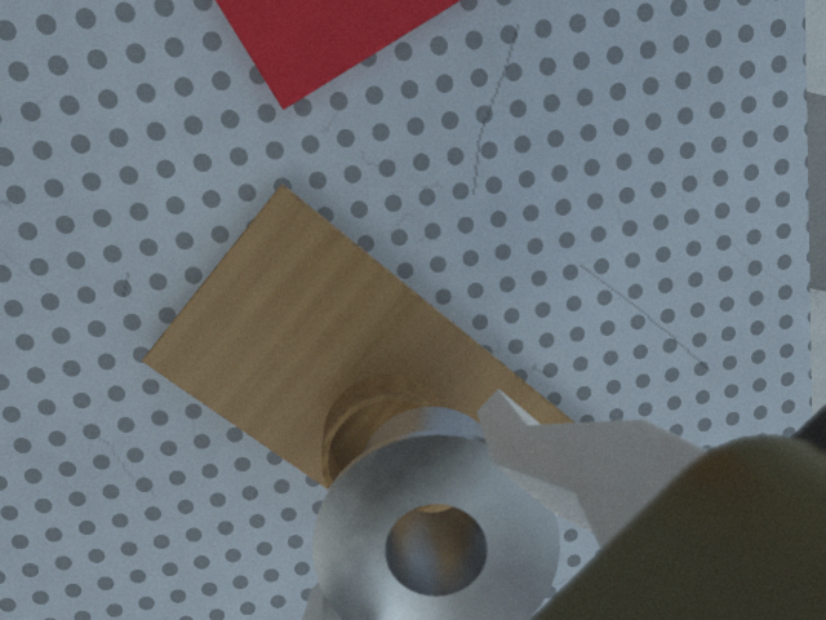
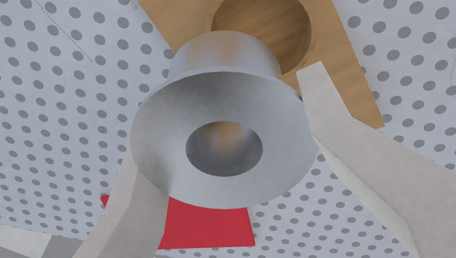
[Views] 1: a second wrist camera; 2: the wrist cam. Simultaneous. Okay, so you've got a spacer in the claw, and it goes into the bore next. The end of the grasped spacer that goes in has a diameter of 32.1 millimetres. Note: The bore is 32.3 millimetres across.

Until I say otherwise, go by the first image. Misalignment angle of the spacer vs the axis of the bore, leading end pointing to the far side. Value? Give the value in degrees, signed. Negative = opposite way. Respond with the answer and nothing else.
2.2
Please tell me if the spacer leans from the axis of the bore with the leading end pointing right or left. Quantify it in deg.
Right, 6.1 degrees
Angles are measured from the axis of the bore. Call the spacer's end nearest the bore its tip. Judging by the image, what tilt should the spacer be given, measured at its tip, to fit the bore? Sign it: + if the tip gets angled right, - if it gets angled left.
-6.1°
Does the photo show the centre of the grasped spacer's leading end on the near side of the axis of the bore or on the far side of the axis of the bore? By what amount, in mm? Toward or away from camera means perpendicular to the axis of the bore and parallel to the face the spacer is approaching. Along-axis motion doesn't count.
Near side, 5.2 mm
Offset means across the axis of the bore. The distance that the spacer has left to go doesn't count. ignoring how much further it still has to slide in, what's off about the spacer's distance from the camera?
it's too close
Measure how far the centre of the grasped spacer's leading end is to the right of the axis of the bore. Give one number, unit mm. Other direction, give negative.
8.4
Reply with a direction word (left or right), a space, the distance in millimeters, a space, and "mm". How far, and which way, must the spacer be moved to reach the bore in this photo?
left 8.4 mm
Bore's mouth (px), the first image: (391, 459)
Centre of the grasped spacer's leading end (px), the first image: (431, 475)
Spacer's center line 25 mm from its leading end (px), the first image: (435, 540)
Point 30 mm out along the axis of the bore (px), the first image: (402, 524)
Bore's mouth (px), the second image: (260, 36)
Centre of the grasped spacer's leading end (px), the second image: (224, 81)
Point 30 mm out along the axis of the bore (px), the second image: (256, 85)
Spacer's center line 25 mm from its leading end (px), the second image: (224, 141)
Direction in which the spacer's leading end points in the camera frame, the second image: [0.00, -0.66, 0.76]
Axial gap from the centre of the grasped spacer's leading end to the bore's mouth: 22.6 mm
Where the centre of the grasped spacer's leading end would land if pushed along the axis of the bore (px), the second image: (232, 46)
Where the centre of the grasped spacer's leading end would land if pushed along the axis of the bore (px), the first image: (418, 433)
